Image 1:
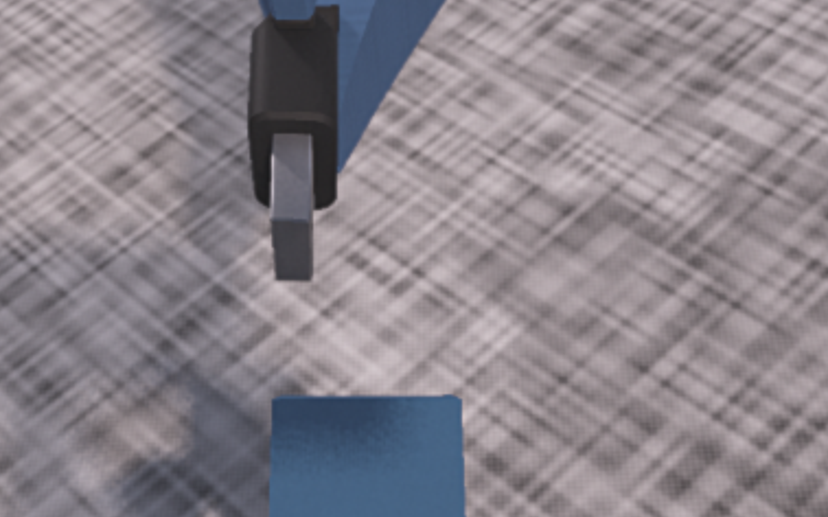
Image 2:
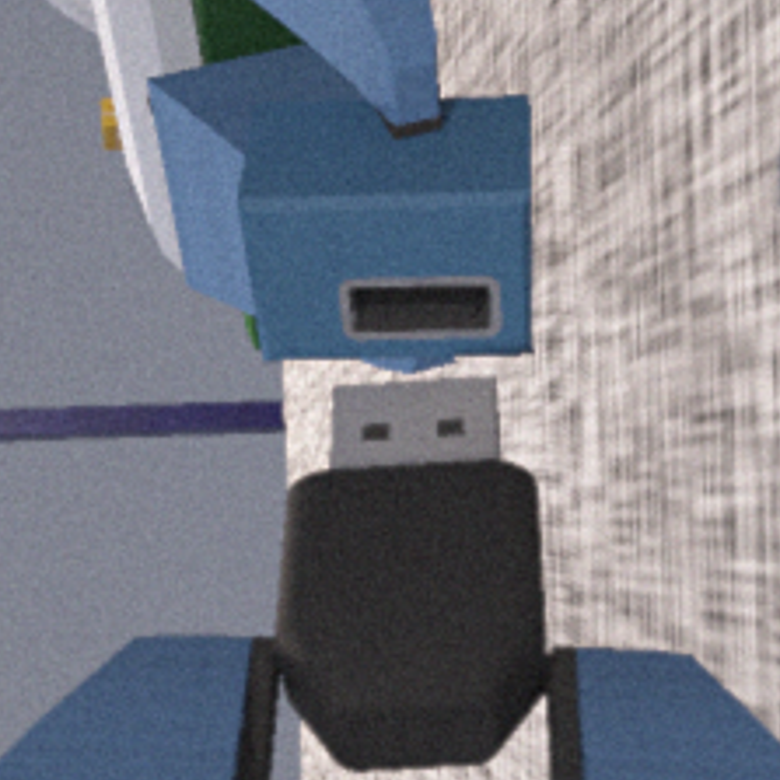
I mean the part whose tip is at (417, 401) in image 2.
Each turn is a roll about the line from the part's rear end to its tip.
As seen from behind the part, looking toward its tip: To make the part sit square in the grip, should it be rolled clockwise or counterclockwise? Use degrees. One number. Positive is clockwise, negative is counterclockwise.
6.7
